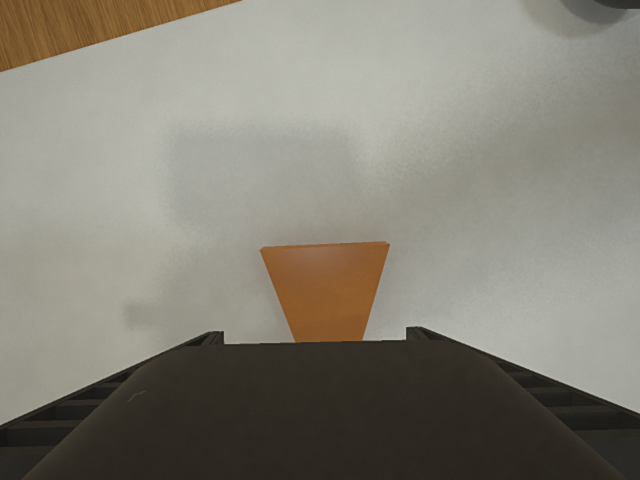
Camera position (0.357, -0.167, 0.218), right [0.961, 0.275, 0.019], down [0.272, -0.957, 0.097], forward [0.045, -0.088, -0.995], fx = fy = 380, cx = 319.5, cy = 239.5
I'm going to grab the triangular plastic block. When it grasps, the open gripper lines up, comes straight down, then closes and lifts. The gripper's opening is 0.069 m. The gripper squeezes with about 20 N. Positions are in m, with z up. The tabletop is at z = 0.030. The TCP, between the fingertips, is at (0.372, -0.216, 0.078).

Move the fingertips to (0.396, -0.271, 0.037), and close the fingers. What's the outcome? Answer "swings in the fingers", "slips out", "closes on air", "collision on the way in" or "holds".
holds

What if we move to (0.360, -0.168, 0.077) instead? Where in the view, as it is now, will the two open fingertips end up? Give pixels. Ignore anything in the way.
(225, 209) and (411, 206)

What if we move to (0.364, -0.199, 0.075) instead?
(216, 288) and (396, 284)

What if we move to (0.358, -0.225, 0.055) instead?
(199, 331) and (356, 328)
